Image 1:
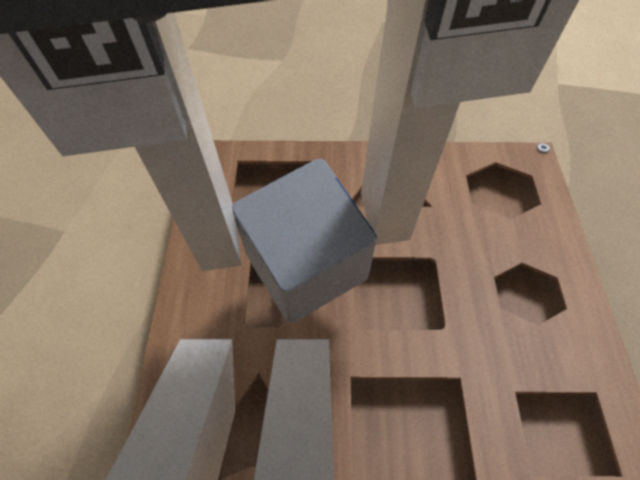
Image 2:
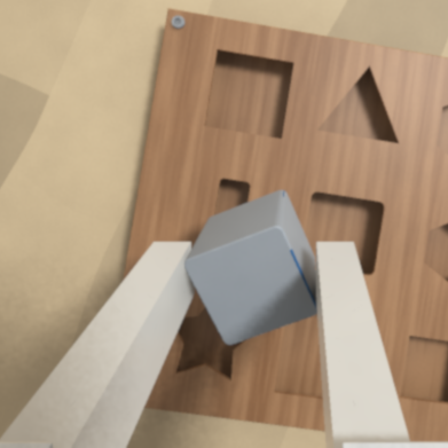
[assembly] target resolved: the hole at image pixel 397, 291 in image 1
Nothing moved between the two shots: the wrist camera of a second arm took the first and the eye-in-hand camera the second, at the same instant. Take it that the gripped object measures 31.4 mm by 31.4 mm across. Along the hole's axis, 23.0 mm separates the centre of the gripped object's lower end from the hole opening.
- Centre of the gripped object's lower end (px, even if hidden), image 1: (306, 263)
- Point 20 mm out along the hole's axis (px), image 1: (403, 259)
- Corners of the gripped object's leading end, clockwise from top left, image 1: (244, 249), (321, 207), (368, 277), (289, 324)
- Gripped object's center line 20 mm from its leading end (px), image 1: (304, 240)
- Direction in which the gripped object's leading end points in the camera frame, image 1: [0.00, 0.39, 0.92]
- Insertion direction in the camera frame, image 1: [-0.01, 0.63, 0.78]
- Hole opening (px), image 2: (343, 233)
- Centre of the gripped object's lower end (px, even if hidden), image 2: (262, 240)
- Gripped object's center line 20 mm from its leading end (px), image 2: (256, 266)
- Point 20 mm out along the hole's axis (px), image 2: (350, 241)
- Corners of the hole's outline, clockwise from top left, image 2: (312, 190), (385, 202), (373, 276), (300, 265)
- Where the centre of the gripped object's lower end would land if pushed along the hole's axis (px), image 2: (264, 231)
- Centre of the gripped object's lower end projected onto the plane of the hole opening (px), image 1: (306, 300)

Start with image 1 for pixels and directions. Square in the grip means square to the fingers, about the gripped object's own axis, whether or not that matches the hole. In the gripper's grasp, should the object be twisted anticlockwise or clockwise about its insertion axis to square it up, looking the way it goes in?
Clockwise

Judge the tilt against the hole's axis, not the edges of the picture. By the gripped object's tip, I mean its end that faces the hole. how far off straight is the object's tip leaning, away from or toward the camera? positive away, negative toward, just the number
+16°

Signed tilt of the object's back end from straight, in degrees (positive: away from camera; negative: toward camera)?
-16°

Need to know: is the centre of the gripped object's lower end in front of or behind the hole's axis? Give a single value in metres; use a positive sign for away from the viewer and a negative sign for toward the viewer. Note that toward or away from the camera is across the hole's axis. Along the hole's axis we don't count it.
-0.0076

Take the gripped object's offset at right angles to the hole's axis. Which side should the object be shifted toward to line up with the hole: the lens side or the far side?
the far side

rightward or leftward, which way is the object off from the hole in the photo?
leftward

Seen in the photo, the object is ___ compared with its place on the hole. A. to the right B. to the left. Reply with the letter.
B

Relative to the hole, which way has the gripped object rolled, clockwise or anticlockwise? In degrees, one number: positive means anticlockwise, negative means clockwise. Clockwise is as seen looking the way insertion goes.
32

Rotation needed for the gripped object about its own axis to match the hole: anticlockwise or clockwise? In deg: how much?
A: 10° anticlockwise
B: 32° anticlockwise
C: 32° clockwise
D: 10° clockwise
C

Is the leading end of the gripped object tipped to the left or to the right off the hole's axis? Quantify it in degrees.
1° left

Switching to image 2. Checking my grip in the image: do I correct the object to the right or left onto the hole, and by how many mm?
Right, 33.8 mm

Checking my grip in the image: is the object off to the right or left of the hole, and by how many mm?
Left, 33.8 mm
